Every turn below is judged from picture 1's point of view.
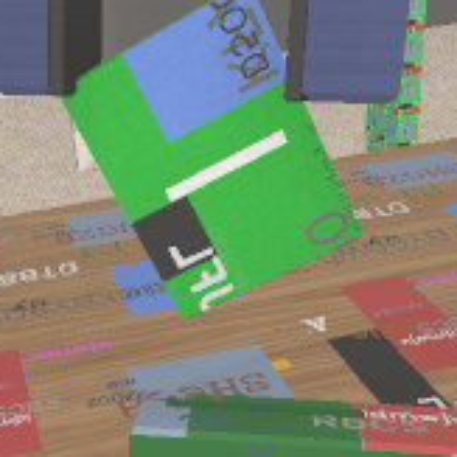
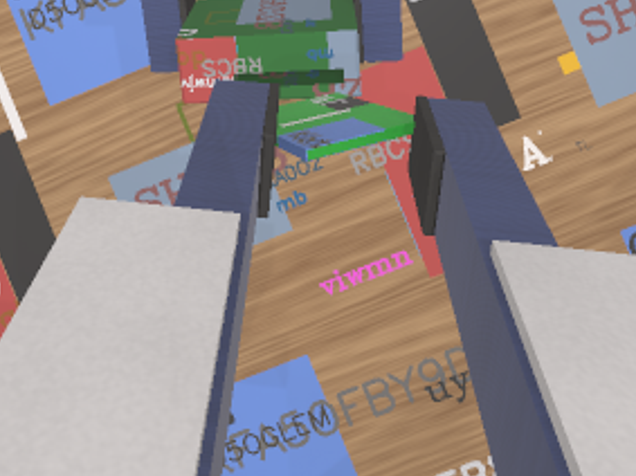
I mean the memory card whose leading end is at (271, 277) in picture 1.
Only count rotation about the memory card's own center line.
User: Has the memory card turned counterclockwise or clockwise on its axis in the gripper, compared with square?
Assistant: Counterclockwise
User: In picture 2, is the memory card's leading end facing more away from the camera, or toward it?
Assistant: Away
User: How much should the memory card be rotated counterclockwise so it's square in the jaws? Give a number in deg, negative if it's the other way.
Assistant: -13
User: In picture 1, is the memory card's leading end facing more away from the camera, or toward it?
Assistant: Away
